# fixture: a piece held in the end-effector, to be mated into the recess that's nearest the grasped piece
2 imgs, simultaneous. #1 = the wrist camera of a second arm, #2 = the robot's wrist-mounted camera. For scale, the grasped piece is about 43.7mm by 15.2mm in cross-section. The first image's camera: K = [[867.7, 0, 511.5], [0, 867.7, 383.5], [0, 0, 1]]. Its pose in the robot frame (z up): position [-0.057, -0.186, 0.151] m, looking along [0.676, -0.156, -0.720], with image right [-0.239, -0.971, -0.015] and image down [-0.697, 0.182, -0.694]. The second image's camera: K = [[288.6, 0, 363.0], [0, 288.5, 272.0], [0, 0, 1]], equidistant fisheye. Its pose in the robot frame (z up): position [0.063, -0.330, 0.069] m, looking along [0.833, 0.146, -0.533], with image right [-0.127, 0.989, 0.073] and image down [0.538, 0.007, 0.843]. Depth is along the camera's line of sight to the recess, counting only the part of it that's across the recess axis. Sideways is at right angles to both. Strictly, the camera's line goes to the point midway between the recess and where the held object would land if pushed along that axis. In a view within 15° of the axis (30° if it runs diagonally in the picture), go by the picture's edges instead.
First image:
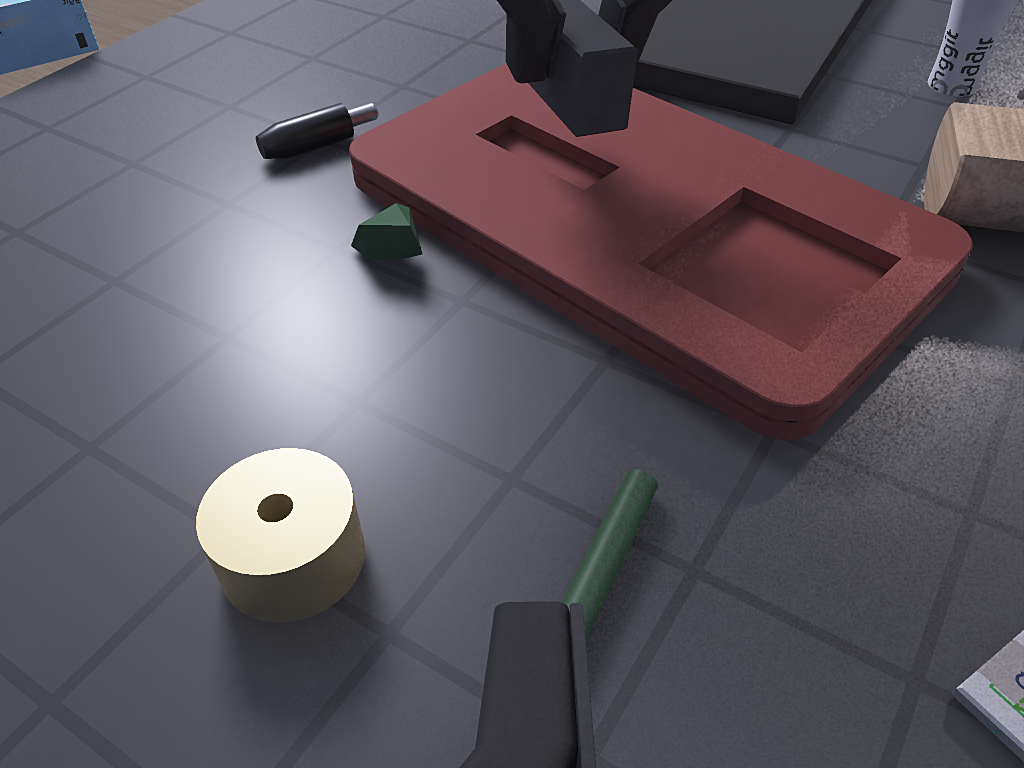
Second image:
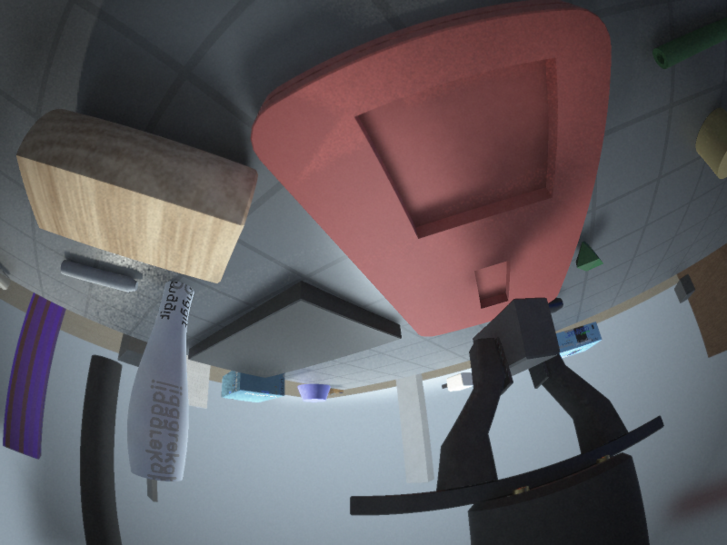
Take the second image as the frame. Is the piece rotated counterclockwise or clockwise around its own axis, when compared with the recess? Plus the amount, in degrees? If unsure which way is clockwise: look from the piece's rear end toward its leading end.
clockwise, 25°
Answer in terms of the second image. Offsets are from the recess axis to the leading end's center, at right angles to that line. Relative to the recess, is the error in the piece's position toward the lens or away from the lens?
Toward the lens
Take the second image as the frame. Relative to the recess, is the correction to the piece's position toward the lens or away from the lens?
Away from the lens
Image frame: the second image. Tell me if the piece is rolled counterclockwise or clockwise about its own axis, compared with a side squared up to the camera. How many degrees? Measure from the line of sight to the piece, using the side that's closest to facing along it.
clockwise, 30°
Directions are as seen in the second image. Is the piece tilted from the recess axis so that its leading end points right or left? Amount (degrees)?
right, 4°
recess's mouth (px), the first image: (545, 150)
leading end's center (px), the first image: (568, 99)
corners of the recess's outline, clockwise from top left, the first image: (475, 134), (511, 115), (620, 167), (584, 189)
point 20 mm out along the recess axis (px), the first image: (546, 88)
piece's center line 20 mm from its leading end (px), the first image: (574, 27)
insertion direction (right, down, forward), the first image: [0.01, 0.69, 0.72]
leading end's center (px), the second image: (505, 319)
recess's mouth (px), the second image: (494, 288)
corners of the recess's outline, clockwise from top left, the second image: (474, 271), (510, 260), (508, 300), (481, 308)
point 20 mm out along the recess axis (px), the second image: (505, 326)
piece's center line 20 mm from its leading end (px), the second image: (514, 365)
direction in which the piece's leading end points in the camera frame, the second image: [-0.01, -0.86, 0.51]
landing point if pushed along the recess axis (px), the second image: (493, 280)
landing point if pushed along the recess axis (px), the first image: (566, 160)
